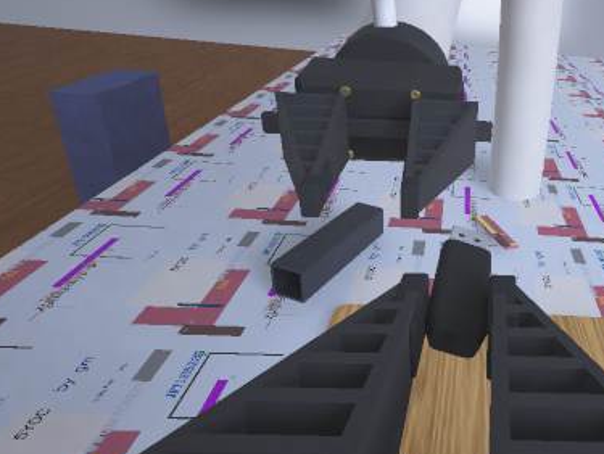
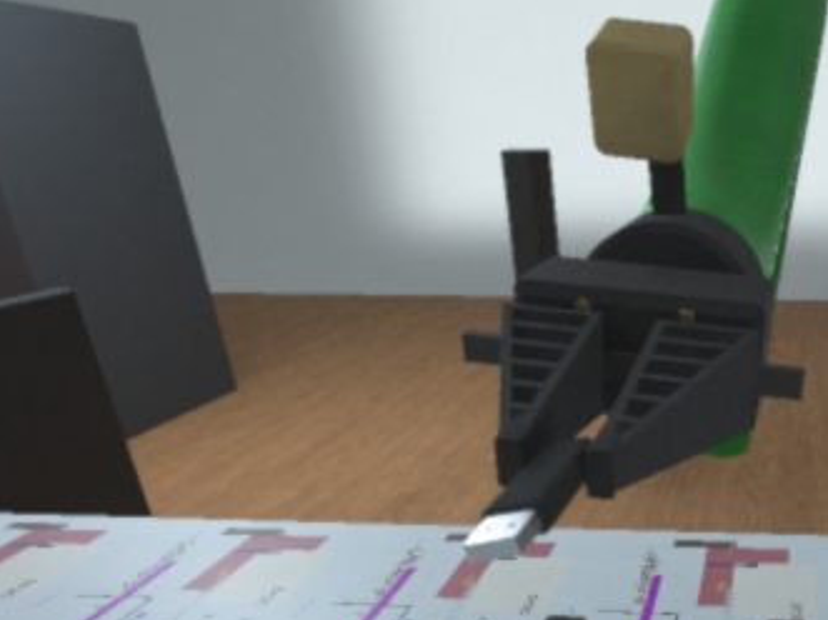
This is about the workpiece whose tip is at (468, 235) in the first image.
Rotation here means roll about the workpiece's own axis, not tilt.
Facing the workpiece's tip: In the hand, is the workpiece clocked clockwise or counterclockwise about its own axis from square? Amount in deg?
Counterclockwise, 19 degrees
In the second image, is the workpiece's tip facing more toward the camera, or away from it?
Toward
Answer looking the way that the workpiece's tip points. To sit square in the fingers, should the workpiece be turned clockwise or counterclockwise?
Counterclockwise
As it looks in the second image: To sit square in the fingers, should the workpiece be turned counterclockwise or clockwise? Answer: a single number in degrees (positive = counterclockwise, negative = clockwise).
-19
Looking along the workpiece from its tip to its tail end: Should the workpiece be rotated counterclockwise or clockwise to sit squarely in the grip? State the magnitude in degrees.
Clockwise, 19 degrees
